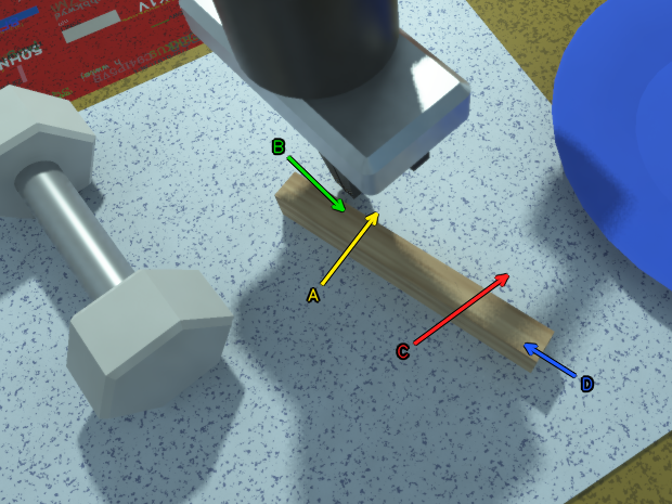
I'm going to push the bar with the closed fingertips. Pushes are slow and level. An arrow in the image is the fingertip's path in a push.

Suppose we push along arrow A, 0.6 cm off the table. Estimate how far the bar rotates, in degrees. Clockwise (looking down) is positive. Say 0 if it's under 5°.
23
